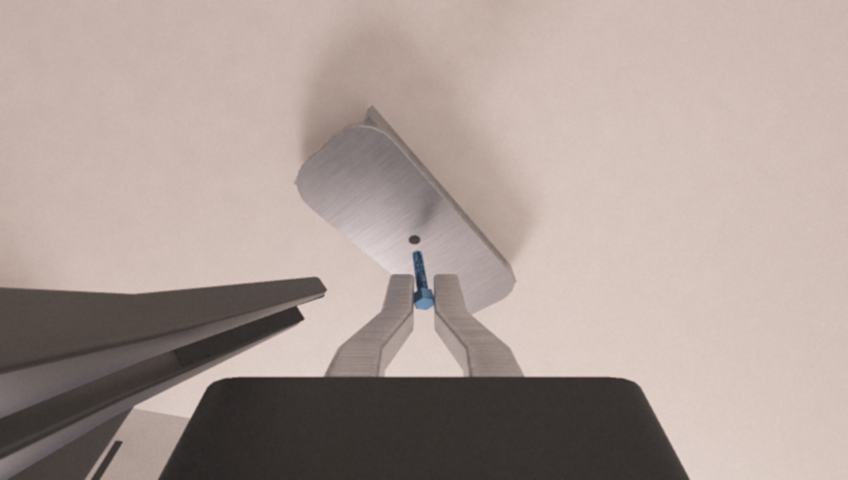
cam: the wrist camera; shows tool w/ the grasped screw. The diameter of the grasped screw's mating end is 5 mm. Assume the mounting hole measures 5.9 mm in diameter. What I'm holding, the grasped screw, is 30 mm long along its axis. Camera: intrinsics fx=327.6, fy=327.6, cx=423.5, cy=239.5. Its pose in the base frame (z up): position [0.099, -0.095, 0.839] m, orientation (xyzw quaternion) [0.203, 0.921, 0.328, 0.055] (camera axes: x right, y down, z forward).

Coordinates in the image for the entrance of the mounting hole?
(414, 239)

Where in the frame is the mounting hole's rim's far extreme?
(414, 244)

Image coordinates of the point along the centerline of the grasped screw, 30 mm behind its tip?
(424, 304)

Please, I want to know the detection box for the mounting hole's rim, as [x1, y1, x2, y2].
[408, 235, 420, 244]

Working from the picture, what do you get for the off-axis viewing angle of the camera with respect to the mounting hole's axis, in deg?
38.8°

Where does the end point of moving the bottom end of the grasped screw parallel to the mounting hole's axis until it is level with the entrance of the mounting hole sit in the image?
(417, 244)

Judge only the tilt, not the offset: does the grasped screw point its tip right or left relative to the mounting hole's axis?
Left

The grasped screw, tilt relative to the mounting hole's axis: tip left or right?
Left

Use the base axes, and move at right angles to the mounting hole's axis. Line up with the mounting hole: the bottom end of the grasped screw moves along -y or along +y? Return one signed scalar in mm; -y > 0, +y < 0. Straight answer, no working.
3

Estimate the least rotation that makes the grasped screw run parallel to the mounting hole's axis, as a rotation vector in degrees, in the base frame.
[2, 4, 0]

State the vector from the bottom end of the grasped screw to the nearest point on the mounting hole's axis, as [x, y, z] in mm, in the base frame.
[-0.2, -3.3, 0.0]

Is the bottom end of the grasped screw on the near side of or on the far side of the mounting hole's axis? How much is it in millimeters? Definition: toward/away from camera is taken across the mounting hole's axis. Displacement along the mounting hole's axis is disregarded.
Far side, 3 mm

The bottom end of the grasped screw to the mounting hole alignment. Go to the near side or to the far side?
Near side

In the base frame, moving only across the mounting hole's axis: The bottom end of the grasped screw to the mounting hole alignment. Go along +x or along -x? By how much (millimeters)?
0 mm
